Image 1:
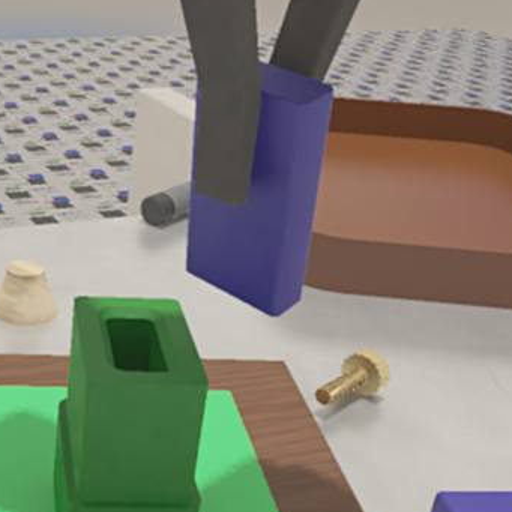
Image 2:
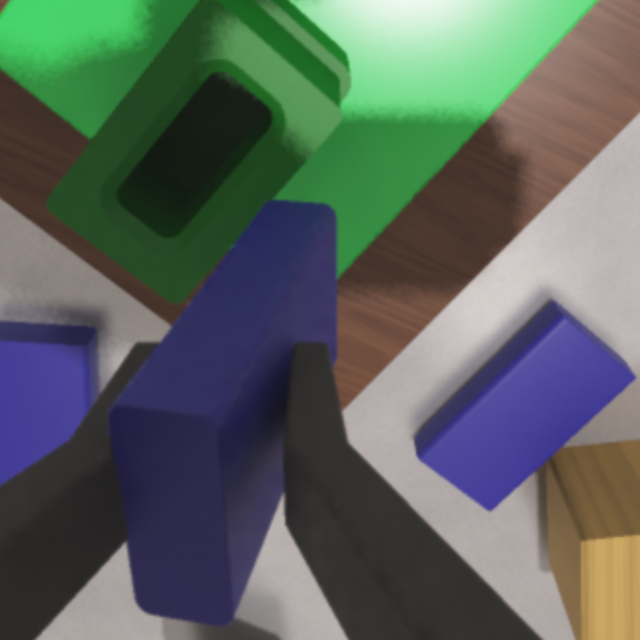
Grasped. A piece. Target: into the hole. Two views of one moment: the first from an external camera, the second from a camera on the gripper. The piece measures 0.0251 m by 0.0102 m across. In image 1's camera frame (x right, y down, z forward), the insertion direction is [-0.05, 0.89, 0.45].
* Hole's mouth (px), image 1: [136, 337]
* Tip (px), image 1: [241, 283]
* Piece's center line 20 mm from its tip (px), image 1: [250, 205]
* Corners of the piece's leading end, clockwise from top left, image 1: [181, 270], [211, 250], [304, 298], [275, 320]
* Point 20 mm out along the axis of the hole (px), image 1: [145, 254]
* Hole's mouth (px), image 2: [191, 161]
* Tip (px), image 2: [301, 285]
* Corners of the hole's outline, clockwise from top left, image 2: [216, 65], [278, 119], [168, 249], [106, 201]
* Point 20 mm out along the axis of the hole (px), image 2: [167, 200]
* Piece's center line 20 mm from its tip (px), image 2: [260, 361]
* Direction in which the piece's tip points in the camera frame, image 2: [0.19, -0.45, 0.87]
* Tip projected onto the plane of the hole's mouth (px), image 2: [304, 251]
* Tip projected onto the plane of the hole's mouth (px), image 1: [232, 339]
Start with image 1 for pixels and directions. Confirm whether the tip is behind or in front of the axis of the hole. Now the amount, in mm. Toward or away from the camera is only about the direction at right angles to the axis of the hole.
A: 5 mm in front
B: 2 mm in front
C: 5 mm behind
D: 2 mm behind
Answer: C
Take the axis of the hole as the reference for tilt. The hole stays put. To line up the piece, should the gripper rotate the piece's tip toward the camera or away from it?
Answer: Rotate the tip 13° toward the camera.
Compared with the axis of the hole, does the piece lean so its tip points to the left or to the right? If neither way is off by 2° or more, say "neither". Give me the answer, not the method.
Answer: Right
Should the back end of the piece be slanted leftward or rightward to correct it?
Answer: It should be slanted rightward.
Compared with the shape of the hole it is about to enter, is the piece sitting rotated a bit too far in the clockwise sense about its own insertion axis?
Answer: No
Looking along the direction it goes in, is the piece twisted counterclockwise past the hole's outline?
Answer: Yes.
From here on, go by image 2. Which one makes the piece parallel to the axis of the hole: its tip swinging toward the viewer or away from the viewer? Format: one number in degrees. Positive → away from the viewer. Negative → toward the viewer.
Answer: 9
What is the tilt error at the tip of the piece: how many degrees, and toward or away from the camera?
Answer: 9° toward the camera
